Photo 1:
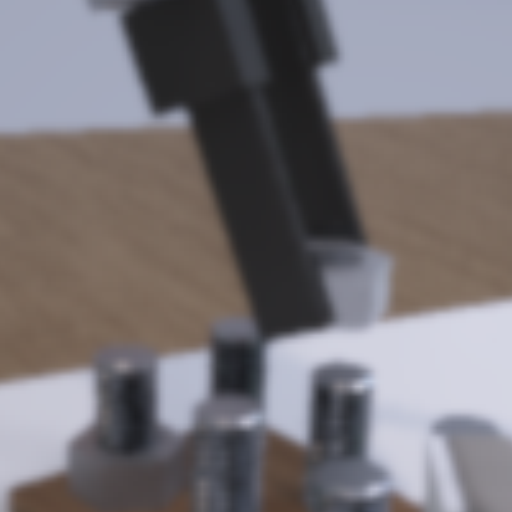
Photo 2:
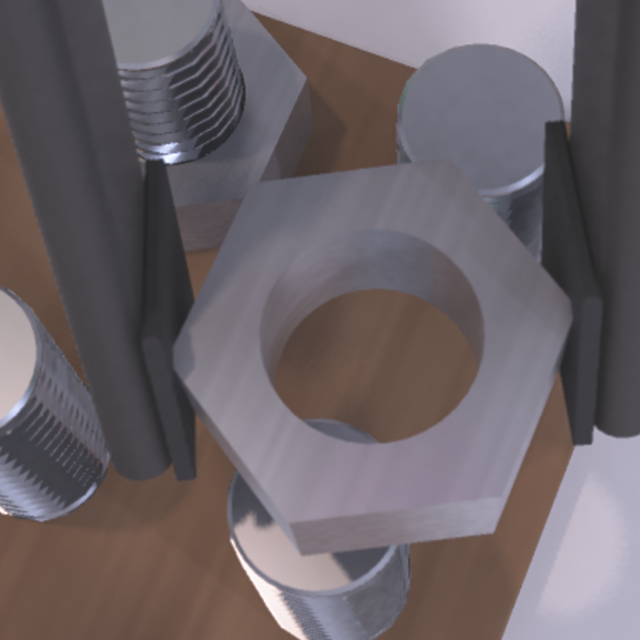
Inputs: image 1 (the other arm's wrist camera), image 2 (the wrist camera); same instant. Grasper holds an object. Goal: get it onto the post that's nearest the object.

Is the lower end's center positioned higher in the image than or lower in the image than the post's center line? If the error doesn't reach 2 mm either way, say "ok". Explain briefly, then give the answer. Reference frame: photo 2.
Lower end at [376, 385], post at [316, 505]
Gap along the axis ≈ 15.7 mm
Pushed straight on, it lands at [380, 424]
Its miss has a component of 80.0 px up in the image
Scale that way ≈ 9.17 px/mm
Offset = 80.0 / 9.17 = 8.7 mm
Final answer: higher
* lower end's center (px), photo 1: [327, 311]
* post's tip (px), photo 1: [342, 373]
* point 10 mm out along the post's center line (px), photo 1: [344, 341]
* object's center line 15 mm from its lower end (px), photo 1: [330, 263]
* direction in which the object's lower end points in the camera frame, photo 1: [-0.06, 0.91, 0.41]
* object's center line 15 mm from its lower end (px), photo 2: [372, 340]
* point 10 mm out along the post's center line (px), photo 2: [310, 485]
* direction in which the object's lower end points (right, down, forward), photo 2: [0.07, 0.34, 0.94]
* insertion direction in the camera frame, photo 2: [0.07, 0.34, 0.94]
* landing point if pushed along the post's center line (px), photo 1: [325, 360]
